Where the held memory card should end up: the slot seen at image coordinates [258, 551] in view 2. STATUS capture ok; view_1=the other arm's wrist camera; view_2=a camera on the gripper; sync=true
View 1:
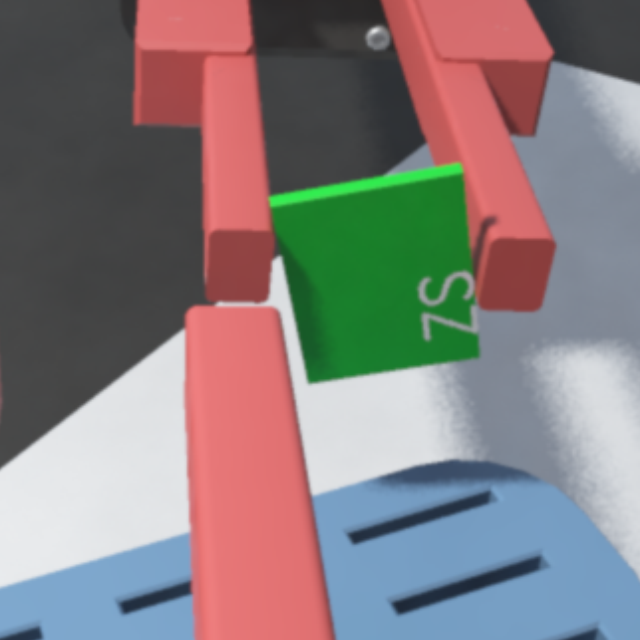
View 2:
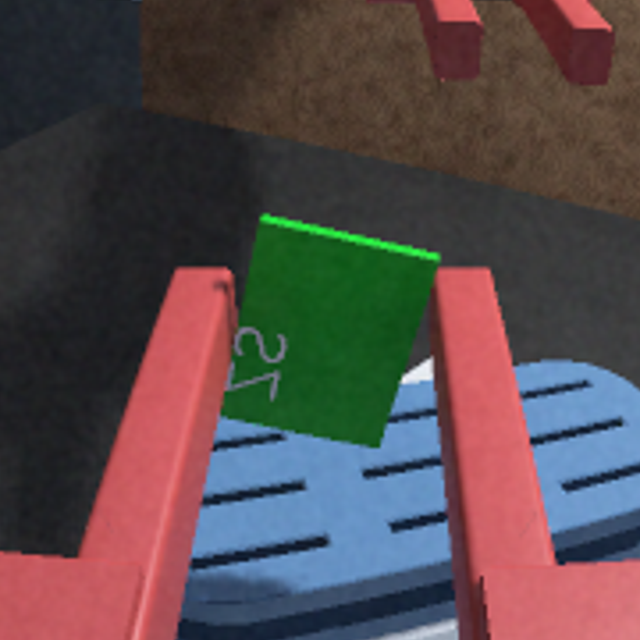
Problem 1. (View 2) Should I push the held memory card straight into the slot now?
Not yet. Tilt the held memory card's tail end 9° to the left and 3° toward the viewer, pivoting on its leading end. Turn it 20° anticlockwise, as seen from its tail end. Move the held memory card 6.0 mm to the left and 1.2 mm away from the viewer. Then push it straight in.
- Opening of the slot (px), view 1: (424, 514)
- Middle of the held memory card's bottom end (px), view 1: (392, 367)
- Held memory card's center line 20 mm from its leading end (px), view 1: (375, 257)
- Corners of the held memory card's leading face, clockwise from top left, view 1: (306, 375), (477, 348), (480, 359), (307, 385)
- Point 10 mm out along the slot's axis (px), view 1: (428, 466)
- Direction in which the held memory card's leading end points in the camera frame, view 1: [0.23, 0.74, 0.64]
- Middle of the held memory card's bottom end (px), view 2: (299, 430)
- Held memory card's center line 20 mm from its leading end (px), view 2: (330, 315)
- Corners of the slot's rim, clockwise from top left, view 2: (187, 557), (324, 533), (329, 543), (190, 568)
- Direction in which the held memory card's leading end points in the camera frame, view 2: [-0.24, 0.87, 0.43]
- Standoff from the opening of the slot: 28.7 mm
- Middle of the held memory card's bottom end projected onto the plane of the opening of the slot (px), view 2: (293, 557)
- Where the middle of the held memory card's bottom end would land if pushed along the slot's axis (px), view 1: (383, 511)
